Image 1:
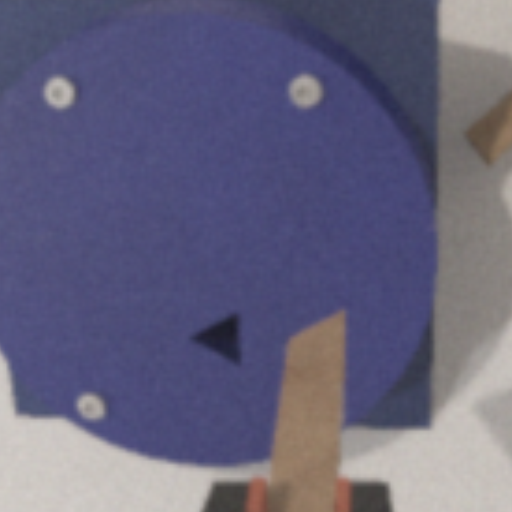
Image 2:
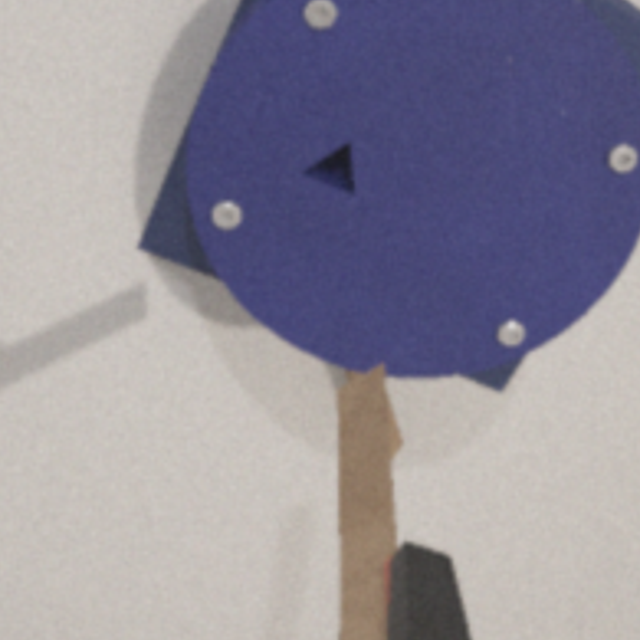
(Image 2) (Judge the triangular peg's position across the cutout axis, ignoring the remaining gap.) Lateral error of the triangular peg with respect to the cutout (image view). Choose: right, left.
Right
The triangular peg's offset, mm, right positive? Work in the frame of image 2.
6 mm
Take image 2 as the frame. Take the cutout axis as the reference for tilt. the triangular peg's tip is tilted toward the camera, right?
yes
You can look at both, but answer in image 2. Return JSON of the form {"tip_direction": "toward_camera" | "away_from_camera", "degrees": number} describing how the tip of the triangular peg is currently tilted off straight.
{"tip_direction": "toward_camera", "degrees": 2}
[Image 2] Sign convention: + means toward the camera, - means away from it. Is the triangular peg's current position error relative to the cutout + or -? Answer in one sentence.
The error is -.
